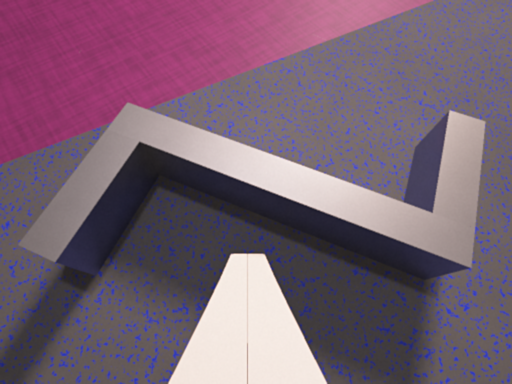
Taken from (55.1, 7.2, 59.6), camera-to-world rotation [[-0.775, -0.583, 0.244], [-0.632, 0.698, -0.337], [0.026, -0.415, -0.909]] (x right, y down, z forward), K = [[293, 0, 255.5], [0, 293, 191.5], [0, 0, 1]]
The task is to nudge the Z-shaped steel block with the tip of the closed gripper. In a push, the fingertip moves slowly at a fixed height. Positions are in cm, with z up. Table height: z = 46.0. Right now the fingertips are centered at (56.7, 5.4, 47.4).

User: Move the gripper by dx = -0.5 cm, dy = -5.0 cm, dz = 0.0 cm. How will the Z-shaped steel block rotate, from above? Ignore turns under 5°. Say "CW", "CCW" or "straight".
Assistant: CCW
